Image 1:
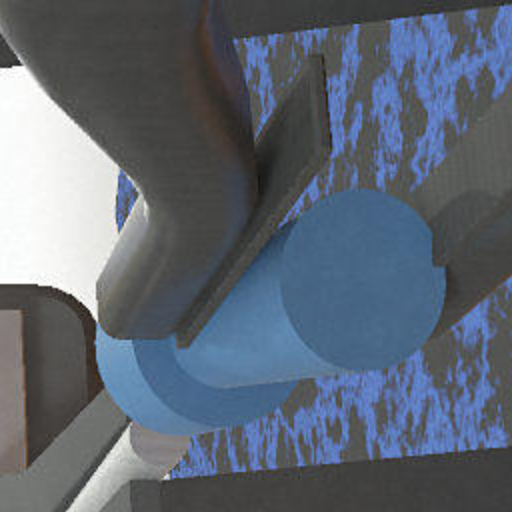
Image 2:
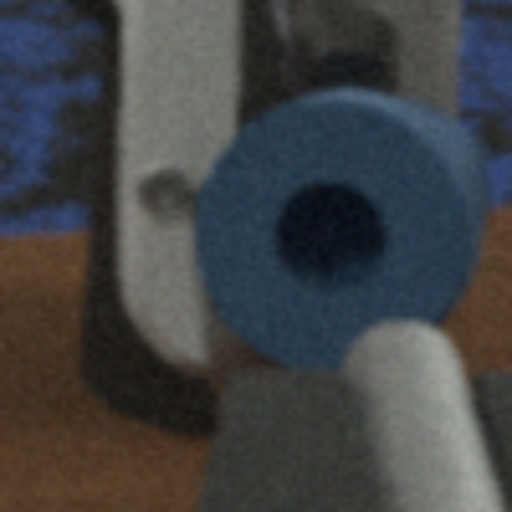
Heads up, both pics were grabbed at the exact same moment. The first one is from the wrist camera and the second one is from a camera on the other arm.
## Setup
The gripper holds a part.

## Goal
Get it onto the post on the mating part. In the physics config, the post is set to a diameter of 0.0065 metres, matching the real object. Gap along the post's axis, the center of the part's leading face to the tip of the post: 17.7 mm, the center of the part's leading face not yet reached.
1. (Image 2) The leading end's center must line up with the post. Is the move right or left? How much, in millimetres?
right, 2.1 mm
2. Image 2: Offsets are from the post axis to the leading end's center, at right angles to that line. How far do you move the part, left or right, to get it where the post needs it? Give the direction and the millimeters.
2.1 mm right
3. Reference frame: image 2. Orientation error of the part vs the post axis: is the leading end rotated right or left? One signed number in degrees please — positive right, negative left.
-10
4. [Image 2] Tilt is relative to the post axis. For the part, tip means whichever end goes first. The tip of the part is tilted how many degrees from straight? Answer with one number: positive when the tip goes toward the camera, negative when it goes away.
+13°
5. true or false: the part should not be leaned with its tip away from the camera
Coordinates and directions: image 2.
false
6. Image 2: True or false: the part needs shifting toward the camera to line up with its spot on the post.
False
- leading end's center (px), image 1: [179, 346]
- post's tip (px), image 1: [159, 436]
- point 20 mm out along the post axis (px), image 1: [217, 365]
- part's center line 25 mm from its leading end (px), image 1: [328, 293]
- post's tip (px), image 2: [401, 379]
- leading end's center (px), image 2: [330, 238]
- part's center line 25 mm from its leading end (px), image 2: [389, 197]
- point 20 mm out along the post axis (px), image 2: [372, 269]
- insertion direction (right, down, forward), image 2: [0.03, 0.17, -0.99]
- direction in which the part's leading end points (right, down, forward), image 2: [-0.20, -0.01, -0.98]
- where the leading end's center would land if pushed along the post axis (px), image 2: [350, 331]
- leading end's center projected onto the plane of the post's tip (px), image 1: [133, 411]
